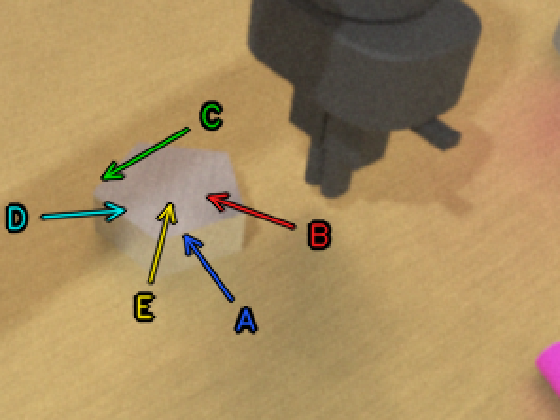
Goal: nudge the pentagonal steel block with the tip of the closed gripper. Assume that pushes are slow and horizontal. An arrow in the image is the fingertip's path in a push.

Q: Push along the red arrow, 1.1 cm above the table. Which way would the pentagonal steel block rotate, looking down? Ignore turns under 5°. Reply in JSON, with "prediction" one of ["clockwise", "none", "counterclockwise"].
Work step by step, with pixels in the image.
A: The push goes from (293, 226) to (209, 197).
In the image, it goes mostly left.
The center of mass is at (171, 205).
The push's line passes above the center of mass.
Pushing left, above the center of mass, turns it counterclockwise.
Answer: {"prediction": "counterclockwise"}
